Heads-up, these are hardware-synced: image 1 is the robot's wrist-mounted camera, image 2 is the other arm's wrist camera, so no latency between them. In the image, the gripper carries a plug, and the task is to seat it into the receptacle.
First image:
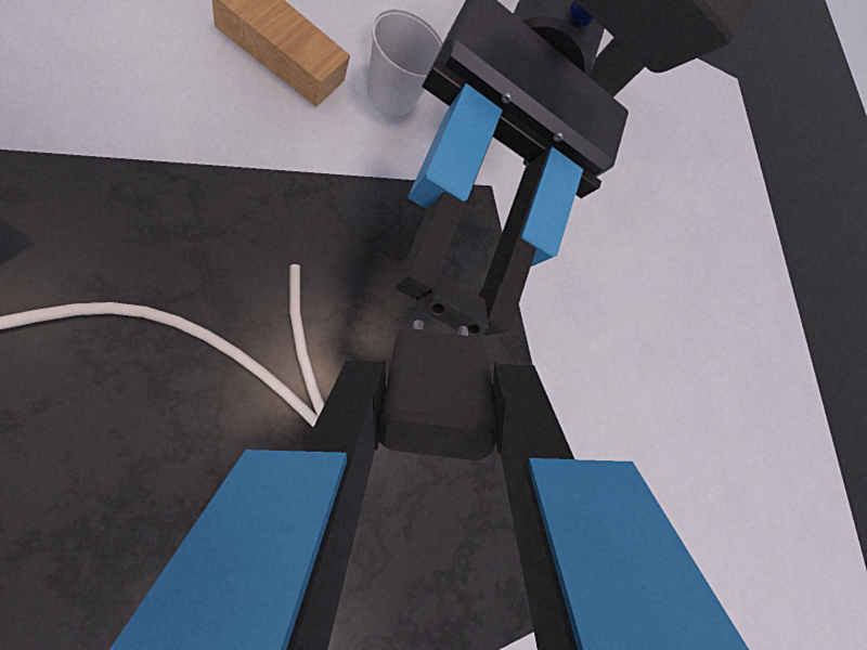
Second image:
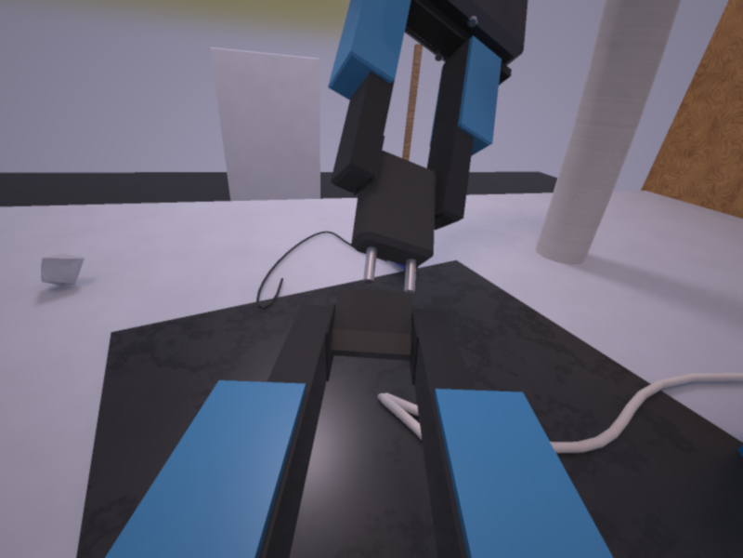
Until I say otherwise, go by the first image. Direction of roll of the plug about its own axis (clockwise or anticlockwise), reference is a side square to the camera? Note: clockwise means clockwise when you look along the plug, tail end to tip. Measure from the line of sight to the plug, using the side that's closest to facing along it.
clockwise

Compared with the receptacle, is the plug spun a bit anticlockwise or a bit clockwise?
anticlockwise

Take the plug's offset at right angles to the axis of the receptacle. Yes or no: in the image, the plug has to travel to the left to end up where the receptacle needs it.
No

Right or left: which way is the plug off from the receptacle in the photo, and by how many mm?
Left, 6.7 mm

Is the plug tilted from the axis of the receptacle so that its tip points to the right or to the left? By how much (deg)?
0°

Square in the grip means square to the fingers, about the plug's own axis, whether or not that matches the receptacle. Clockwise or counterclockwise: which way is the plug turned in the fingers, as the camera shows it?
clockwise

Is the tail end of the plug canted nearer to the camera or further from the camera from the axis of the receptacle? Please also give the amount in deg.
nearer, 3°

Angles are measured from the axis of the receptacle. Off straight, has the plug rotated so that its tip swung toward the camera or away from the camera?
Away from the camera

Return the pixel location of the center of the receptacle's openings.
(456, 319)

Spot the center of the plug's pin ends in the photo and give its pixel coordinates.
(440, 326)

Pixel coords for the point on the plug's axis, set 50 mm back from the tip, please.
(438, 410)

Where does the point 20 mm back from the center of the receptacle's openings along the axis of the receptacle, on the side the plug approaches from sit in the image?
(457, 348)

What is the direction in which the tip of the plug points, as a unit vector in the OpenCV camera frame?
[0.03, -0.53, 0.85]

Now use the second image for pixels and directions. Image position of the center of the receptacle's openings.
(375, 295)

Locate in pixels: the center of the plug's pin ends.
(389, 287)

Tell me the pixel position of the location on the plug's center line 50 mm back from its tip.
(397, 188)

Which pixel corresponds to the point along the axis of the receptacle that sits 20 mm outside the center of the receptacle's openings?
(378, 251)

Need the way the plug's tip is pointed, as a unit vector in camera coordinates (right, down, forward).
[-0.10, 0.92, -0.39]

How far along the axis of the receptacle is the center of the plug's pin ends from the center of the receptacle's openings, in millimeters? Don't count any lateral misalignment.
5.2 mm

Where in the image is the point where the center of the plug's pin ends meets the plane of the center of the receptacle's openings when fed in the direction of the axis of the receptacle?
(388, 299)

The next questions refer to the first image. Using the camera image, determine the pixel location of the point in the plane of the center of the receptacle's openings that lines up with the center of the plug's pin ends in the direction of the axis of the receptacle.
(440, 319)

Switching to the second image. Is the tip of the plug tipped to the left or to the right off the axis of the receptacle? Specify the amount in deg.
left, 1°

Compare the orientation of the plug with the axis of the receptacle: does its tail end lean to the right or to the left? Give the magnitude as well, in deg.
right, 1°
